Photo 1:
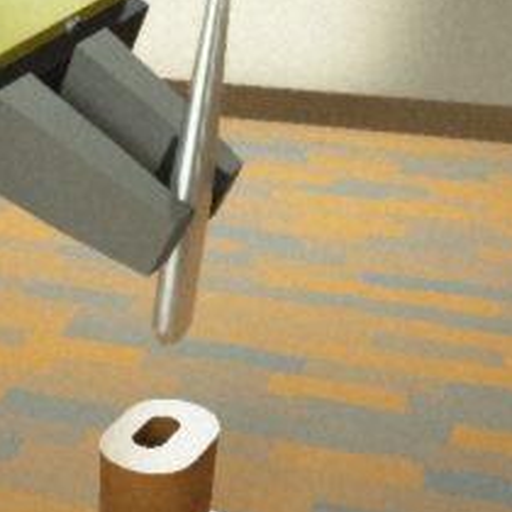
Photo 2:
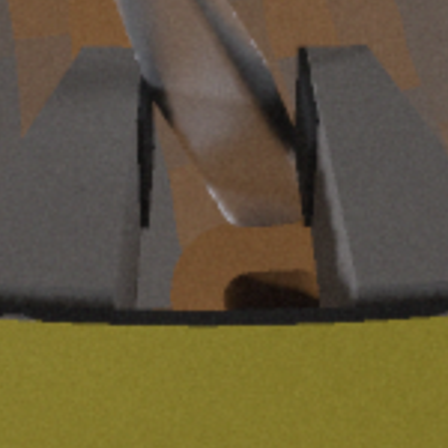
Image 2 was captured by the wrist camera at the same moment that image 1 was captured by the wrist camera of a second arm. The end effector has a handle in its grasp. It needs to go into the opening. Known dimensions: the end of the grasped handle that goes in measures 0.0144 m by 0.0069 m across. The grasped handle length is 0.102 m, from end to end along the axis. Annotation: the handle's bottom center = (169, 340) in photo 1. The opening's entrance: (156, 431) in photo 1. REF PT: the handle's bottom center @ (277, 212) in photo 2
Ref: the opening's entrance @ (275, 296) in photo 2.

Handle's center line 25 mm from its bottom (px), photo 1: (184, 237)
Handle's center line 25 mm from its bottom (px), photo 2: (236, 133)
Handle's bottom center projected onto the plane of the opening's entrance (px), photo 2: (283, 281)
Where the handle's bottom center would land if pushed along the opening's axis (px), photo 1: (163, 437)
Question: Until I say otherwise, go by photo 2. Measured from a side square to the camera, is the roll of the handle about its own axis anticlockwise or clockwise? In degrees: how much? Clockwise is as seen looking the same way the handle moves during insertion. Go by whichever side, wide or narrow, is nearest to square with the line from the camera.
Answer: Clockwise, 22°
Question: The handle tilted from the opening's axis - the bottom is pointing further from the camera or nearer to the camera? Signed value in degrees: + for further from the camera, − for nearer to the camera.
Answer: -1
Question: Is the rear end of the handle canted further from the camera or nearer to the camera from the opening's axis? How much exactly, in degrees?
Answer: Further, 1°
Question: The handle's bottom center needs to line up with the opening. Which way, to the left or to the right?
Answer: Left
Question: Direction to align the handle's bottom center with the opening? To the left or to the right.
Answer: Left
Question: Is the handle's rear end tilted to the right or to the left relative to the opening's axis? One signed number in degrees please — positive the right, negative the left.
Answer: -10
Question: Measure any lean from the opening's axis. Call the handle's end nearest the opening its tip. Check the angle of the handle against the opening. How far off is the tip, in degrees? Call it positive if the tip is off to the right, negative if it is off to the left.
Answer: +10°
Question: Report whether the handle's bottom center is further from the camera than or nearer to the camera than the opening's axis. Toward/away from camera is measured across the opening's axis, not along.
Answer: Further
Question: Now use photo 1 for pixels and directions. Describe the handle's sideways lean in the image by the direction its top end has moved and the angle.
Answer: Right, 5°
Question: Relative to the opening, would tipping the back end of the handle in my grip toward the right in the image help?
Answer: No
